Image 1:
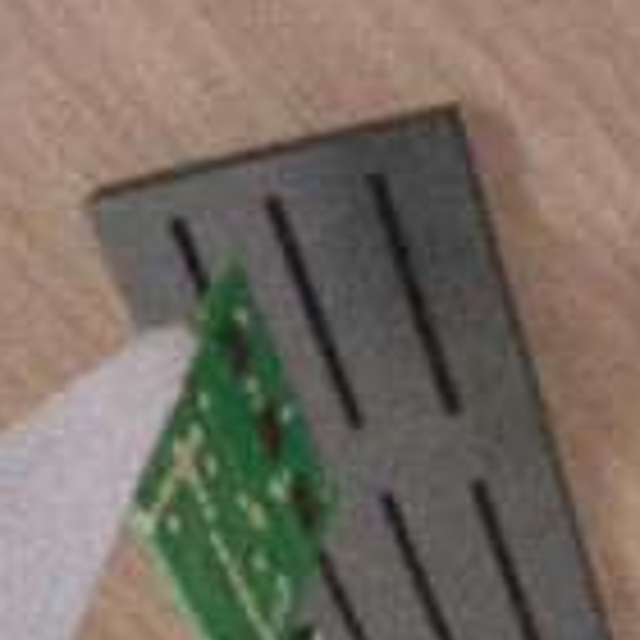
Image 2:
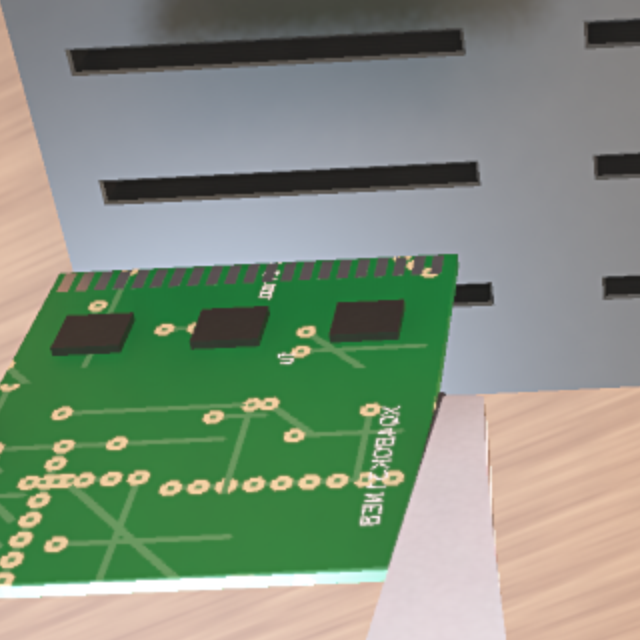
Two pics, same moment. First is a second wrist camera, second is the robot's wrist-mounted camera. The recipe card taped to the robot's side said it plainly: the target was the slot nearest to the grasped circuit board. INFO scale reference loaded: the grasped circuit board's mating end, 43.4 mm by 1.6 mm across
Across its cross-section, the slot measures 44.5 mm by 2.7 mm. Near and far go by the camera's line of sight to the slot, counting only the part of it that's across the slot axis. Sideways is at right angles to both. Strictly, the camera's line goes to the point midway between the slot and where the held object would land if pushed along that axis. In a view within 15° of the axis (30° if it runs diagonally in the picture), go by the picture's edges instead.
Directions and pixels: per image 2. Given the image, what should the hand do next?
It's lined up and straight, so push it straight in.
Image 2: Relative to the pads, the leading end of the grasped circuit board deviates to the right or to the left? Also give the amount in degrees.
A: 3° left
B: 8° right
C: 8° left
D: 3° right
A
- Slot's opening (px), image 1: (316, 319)
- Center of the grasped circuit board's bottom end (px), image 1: (286, 382)
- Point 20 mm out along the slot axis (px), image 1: (284, 388)
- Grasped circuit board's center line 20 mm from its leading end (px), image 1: (249, 464)
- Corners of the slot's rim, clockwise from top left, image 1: (262, 199), (278, 195), (366, 427), (351, 430)
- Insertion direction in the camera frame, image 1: [0.08, -0.52, 0.85]
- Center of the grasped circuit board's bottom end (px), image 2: (259, 268)
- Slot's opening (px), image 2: (290, 183)
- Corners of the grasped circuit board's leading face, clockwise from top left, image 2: (62, 271), (455, 252), (456, 265), (66, 284)
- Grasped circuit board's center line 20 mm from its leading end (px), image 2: (220, 380)
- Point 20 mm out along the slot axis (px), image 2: (258, 275)
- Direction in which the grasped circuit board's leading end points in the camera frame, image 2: [0.00, -0.51, 0.86]
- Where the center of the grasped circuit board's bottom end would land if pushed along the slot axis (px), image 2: (289, 183)
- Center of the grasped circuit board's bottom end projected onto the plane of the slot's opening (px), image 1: (315, 318)
